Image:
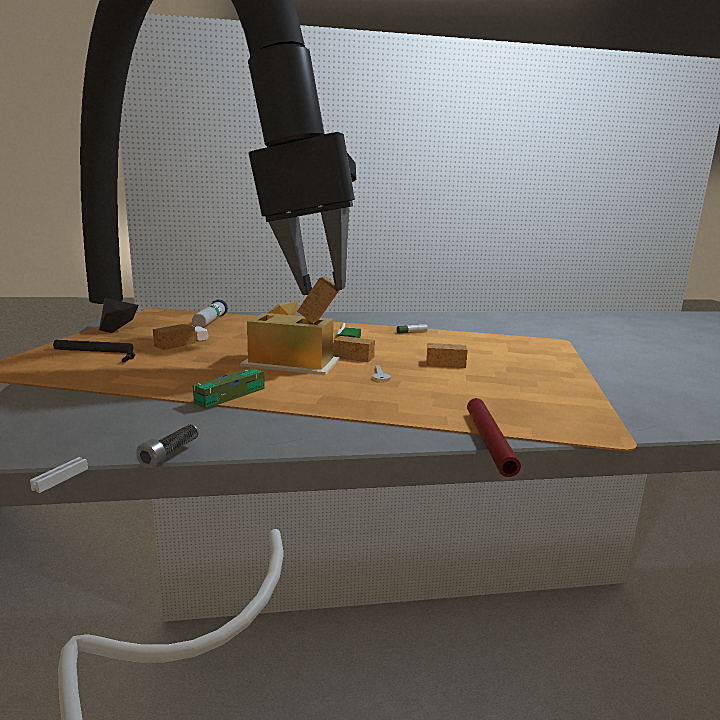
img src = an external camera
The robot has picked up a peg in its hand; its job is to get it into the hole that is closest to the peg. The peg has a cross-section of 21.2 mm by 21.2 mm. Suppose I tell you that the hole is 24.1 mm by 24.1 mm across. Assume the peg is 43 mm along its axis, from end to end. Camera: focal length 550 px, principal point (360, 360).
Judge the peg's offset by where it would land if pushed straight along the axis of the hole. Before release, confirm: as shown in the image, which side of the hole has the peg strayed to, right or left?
Left

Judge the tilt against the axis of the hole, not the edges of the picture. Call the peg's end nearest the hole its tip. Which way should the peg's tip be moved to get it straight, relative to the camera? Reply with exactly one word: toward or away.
toward

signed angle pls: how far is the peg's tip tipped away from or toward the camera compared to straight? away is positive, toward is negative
+10.1°

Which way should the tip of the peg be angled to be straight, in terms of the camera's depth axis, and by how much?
Toward the camera, 10.1°

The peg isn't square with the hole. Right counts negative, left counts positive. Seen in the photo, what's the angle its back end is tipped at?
-31.9°
